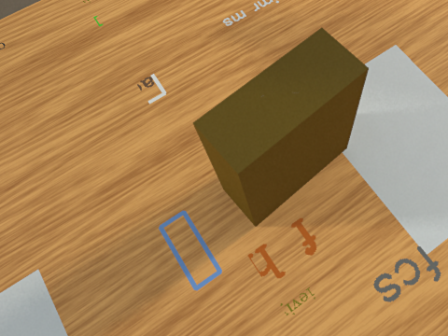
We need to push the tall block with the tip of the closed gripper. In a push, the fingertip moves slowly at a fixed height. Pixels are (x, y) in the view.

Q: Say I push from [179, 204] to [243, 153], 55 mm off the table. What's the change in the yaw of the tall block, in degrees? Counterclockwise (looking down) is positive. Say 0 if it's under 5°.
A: 0
